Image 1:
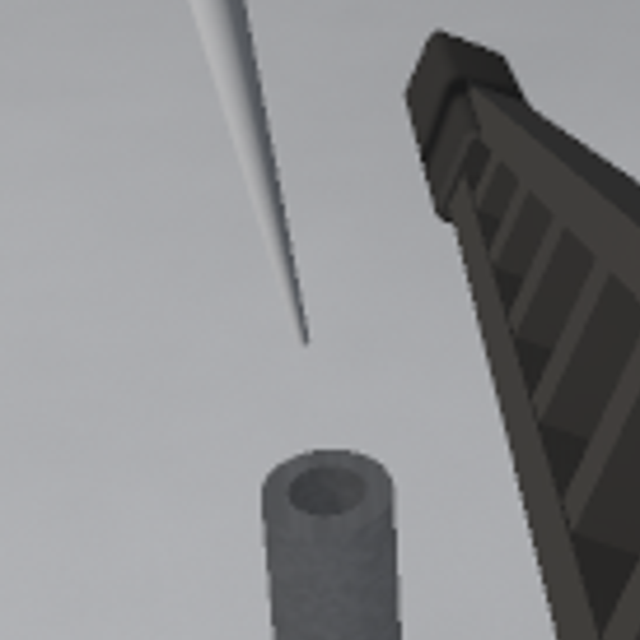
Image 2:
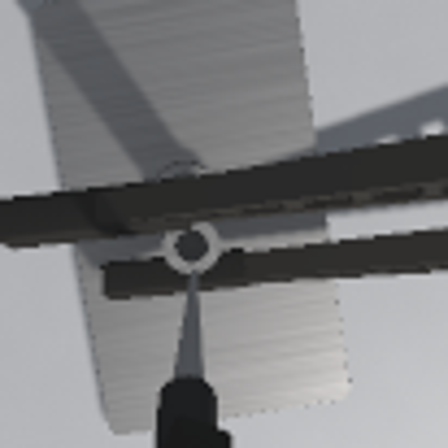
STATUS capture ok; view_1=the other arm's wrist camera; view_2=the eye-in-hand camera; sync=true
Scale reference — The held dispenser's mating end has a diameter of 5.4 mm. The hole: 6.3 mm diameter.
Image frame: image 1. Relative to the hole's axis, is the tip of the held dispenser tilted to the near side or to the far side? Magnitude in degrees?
5 degrees to the near side

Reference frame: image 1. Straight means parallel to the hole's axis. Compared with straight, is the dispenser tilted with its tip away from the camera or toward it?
It's tilted with its tip toward the camera.

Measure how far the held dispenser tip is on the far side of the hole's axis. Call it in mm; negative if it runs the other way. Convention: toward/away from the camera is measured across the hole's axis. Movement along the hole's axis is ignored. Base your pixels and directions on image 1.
+0.2

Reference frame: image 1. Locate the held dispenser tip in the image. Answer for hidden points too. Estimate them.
[302, 342]

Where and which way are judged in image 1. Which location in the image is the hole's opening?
[327, 490]

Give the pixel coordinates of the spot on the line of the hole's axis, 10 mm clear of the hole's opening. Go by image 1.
[320, 387]

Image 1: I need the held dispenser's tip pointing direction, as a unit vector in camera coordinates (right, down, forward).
[0.21, 0.92, 0.33]

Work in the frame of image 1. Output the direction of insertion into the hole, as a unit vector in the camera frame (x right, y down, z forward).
[0.05, 0.91, 0.40]

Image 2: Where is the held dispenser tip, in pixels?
[194, 272]

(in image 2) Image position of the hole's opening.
[191, 246]

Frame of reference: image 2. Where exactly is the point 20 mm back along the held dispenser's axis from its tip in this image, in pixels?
[191, 323]

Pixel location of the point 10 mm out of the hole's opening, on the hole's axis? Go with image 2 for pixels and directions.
[193, 260]

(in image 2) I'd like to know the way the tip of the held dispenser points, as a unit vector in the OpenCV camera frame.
[0.02, -0.39, 0.92]

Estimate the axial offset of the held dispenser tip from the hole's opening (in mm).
14.1

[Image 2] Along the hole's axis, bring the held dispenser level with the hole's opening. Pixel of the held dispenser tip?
[191, 252]

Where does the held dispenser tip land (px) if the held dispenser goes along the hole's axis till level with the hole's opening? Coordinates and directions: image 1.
[313, 489]

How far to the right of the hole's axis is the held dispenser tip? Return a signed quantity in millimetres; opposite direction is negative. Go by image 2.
0.0
